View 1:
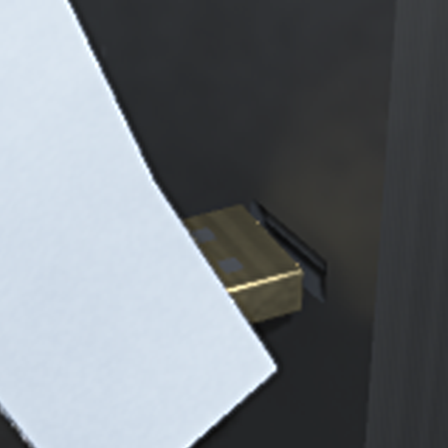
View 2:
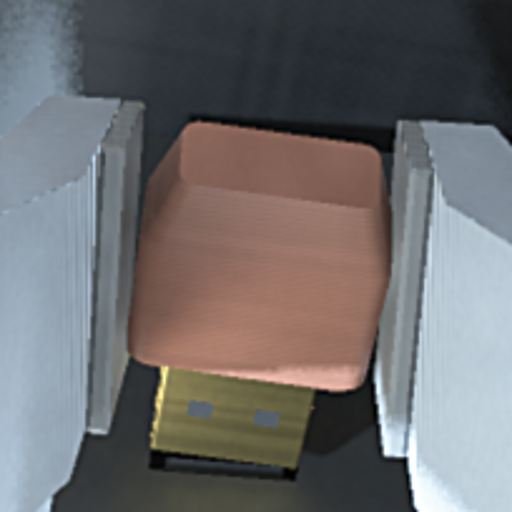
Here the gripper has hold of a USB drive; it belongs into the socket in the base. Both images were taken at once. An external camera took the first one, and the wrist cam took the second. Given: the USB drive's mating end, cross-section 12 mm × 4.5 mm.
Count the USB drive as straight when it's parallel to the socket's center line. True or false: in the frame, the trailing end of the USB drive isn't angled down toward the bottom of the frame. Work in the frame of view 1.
True

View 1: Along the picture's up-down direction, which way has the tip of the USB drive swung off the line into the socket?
Downward

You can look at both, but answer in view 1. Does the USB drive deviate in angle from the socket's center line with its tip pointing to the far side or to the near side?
near side

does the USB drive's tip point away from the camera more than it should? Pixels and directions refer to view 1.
no

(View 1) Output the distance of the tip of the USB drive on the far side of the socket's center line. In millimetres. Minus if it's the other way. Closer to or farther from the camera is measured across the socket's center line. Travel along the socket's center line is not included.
0.1

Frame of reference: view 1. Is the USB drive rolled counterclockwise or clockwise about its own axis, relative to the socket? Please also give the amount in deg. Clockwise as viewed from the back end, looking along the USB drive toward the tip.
0 degrees

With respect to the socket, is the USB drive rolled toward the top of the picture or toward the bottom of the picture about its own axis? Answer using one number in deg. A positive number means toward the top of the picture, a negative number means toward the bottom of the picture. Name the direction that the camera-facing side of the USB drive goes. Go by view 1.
0
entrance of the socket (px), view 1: [287, 250]
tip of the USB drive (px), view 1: [271, 256]
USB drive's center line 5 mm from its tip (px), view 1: [223, 269]
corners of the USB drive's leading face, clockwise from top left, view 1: [241, 202], [305, 269], [302, 310], [240, 243]
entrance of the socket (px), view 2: [224, 453]
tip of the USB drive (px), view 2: [225, 439]
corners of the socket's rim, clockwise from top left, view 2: [153, 426], [300, 438], [297, 481], [147, 470]
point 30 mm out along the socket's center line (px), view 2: [242, 181]
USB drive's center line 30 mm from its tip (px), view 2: [280, 166]
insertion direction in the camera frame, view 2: [-0.02, 0.72, 0.69]
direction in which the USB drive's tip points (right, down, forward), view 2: [-0.11, 0.71, 0.69]
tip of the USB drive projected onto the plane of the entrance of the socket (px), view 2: [224, 453]
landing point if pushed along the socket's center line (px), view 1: [287, 250]
